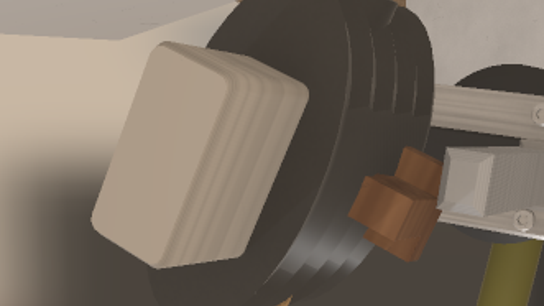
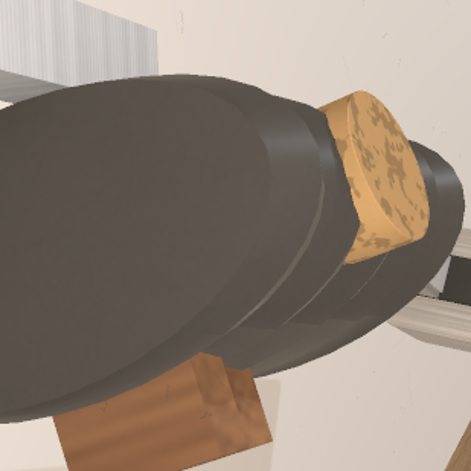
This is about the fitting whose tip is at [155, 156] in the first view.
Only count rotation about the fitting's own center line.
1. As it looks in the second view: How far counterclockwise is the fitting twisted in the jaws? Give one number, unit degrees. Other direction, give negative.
17
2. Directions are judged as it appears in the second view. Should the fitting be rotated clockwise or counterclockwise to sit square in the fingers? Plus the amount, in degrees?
17 degrees clockwise
